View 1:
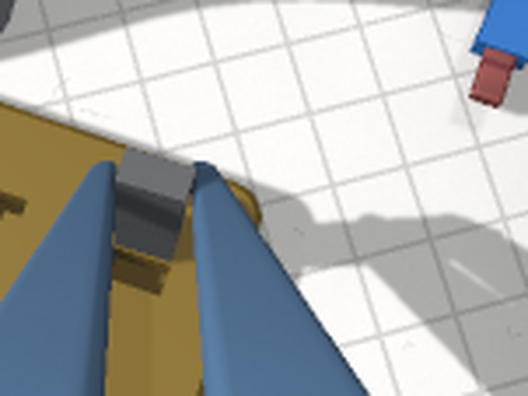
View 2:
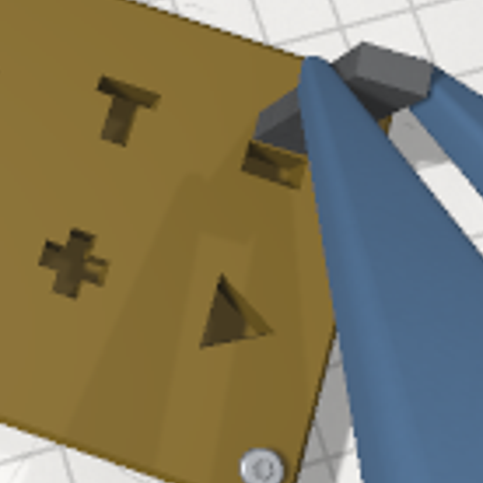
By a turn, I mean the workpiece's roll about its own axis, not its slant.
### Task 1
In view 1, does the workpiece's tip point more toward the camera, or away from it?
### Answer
away

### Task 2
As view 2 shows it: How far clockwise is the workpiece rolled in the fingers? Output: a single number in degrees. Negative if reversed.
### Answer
17

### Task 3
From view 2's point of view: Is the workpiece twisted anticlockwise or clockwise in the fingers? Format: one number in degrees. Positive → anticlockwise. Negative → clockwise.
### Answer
-17
